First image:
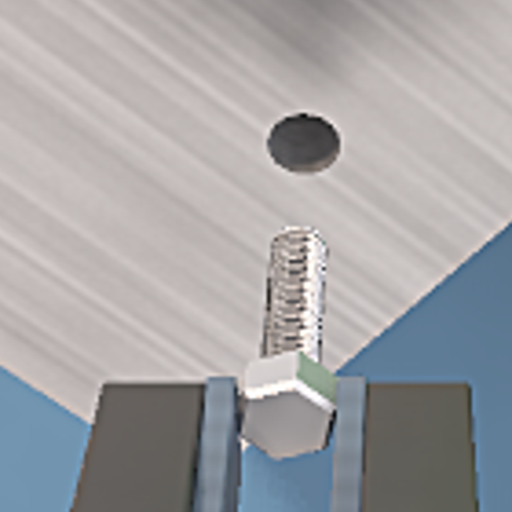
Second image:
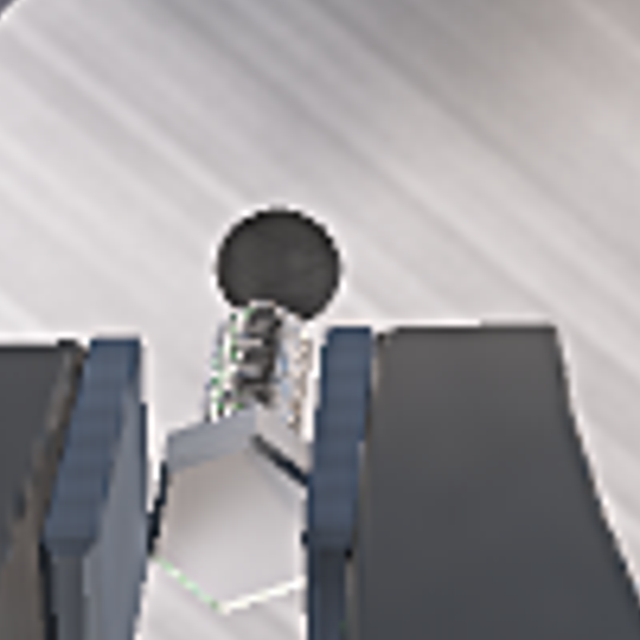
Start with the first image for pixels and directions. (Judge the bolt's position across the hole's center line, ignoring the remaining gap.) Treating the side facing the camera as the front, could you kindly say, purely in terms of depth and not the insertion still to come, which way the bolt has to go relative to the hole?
Toward the front
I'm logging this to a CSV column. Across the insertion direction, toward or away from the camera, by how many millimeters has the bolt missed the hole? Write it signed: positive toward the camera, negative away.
-0.7
